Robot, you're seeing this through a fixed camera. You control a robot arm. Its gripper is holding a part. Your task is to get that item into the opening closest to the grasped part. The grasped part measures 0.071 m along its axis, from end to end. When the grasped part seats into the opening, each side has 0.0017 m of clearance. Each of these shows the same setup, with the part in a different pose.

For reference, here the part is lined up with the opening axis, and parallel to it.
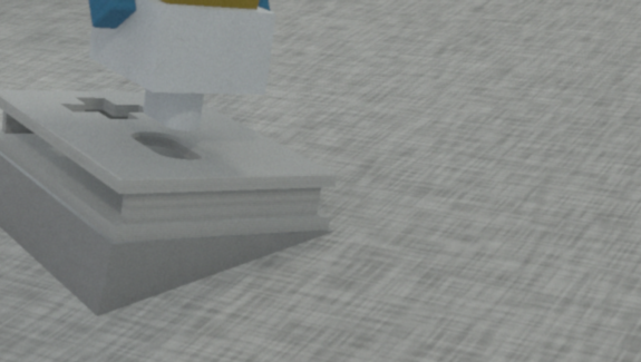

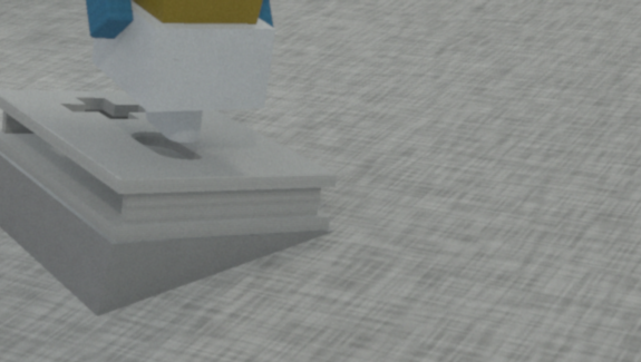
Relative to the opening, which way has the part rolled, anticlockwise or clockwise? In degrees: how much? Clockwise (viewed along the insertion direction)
clockwise, 2.7 degrees
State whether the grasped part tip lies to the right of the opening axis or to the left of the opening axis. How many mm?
right, 0.5 mm
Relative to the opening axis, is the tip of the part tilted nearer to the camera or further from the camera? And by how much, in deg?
further, 6.4 degrees
